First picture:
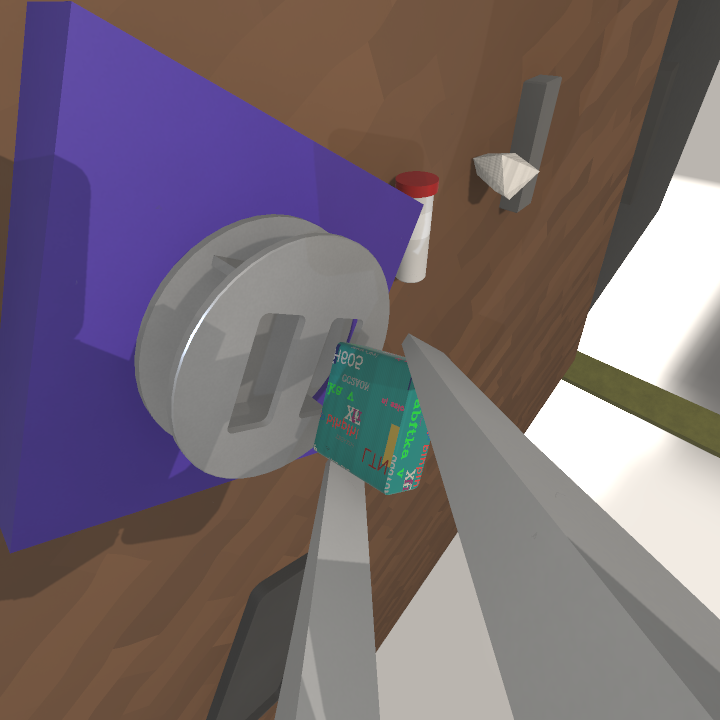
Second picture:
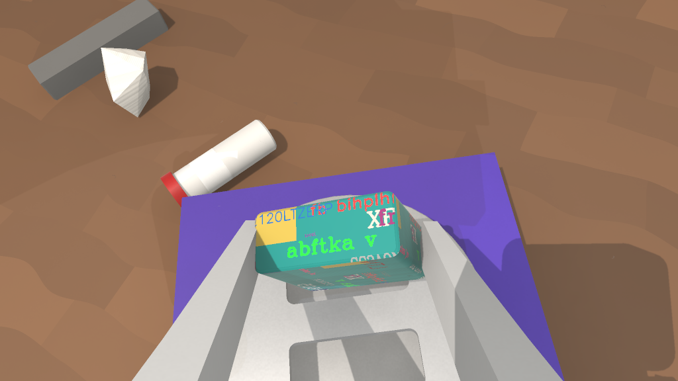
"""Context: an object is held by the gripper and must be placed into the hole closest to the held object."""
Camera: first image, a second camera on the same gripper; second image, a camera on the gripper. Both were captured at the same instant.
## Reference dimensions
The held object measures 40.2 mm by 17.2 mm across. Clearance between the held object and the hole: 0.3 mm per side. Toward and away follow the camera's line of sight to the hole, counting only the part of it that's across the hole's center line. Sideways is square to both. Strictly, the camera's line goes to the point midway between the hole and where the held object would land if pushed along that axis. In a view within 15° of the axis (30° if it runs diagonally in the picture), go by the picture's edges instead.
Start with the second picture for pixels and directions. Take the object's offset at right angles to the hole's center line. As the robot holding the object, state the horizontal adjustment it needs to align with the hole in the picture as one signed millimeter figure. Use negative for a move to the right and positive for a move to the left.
+7 mm
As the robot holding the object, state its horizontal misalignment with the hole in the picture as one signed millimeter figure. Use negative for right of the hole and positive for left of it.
-7 mm
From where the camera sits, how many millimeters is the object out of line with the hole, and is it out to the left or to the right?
7 mm, to the right
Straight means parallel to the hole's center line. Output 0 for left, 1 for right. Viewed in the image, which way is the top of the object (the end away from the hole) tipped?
0
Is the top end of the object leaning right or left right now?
Left
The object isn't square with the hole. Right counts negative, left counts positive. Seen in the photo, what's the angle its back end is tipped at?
16°
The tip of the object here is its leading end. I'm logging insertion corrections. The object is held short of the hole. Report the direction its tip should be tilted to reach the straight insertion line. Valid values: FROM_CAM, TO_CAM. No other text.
TO_CAM
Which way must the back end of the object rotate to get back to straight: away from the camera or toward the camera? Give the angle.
Away from the camera, 7°
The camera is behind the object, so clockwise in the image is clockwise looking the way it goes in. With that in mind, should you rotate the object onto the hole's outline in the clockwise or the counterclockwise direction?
Rotate it in the counterclockwise direction.
